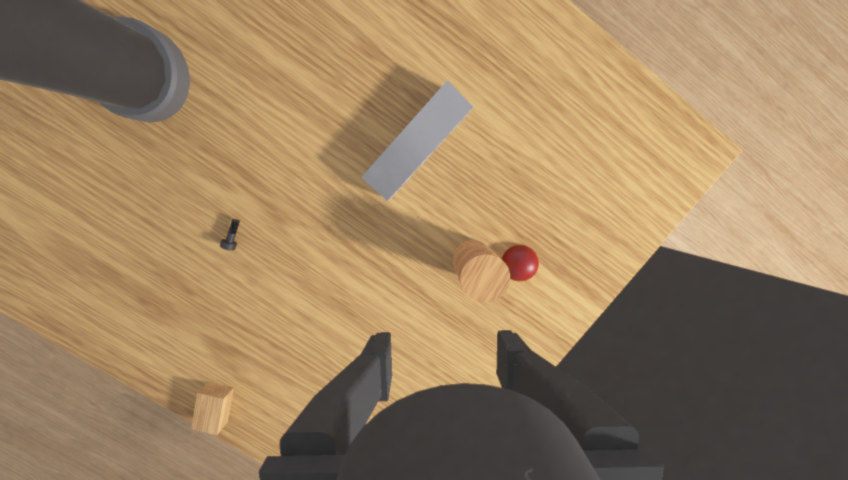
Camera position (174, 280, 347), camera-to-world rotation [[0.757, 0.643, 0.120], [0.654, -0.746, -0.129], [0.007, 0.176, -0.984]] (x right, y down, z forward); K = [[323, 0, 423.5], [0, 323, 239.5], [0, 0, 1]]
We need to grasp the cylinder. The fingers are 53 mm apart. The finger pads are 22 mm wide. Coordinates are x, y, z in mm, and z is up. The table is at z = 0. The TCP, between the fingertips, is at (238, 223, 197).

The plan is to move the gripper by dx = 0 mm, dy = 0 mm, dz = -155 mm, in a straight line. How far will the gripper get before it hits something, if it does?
About 124 mm

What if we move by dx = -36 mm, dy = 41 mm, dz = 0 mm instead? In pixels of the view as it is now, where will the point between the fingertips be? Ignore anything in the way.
(443, 248)

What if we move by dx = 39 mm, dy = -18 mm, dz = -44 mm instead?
(464, 373)

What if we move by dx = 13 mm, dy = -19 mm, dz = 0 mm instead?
(437, 394)

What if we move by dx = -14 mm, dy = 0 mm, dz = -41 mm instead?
(423, 306)
